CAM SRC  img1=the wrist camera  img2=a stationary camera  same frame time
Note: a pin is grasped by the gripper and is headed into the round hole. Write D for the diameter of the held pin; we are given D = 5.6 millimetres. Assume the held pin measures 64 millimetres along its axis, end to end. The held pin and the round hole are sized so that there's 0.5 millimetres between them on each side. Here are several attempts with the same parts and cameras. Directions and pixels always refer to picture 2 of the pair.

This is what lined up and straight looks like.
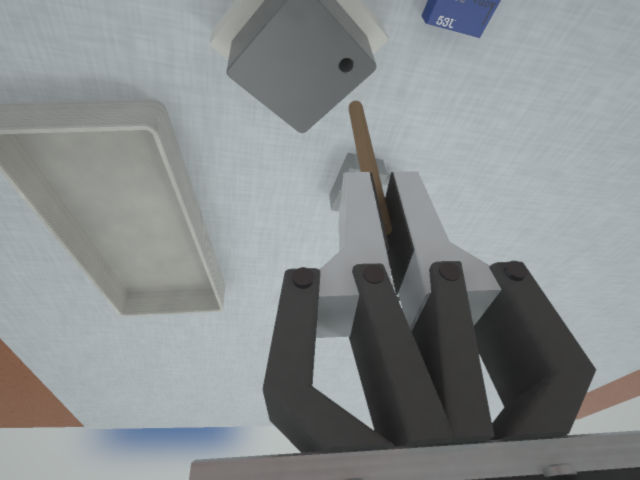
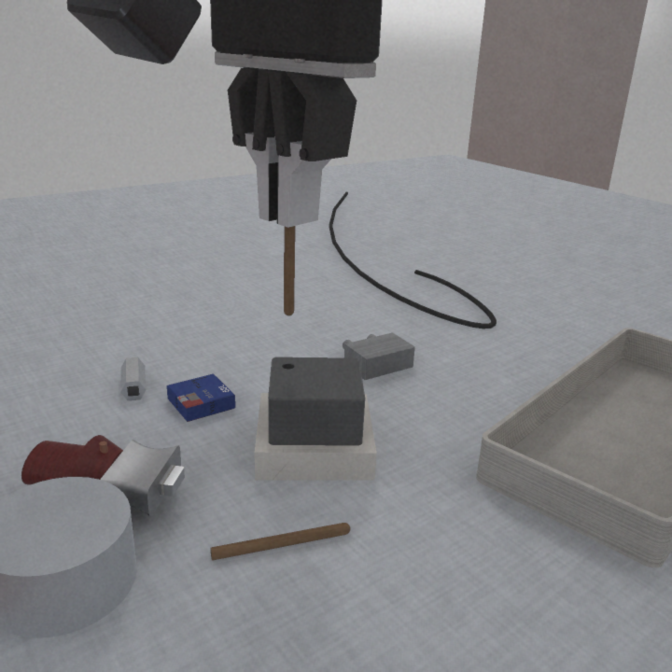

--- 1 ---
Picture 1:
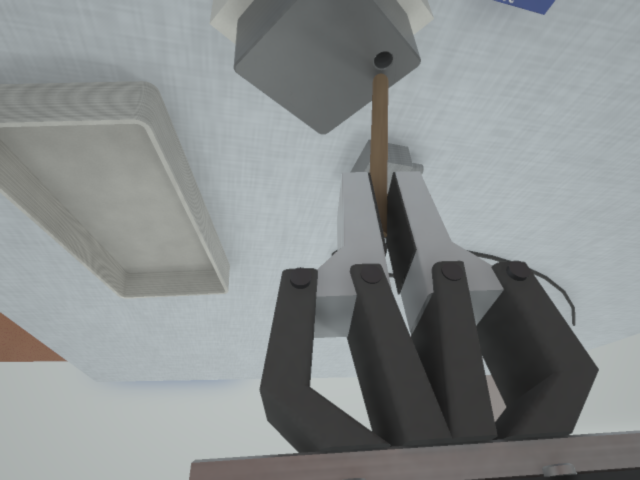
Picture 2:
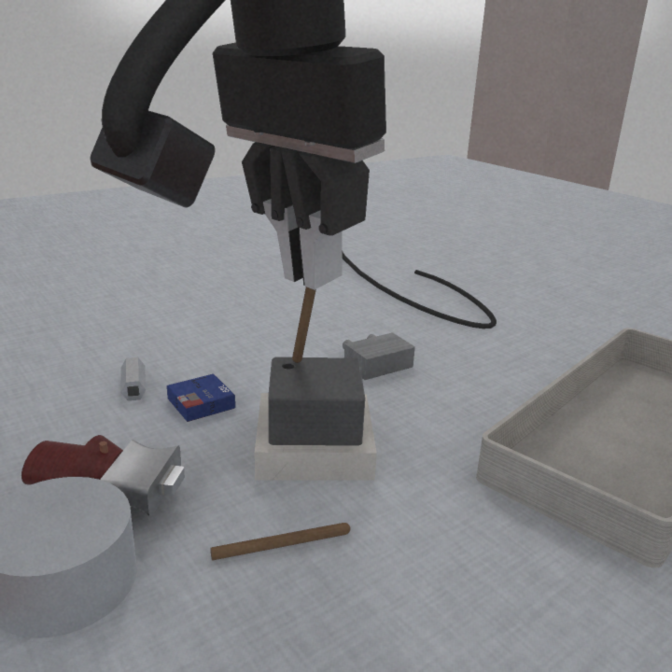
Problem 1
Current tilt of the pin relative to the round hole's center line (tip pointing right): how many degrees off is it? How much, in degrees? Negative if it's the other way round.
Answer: -9

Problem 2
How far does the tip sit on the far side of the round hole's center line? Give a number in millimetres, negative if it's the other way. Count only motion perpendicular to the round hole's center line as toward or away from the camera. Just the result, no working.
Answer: 4

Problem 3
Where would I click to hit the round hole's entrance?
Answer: (288, 365)

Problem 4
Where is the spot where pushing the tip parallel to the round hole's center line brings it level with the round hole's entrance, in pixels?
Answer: (296, 362)

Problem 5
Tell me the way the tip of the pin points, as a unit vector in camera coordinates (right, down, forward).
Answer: [-0.20, 0.88, 0.44]
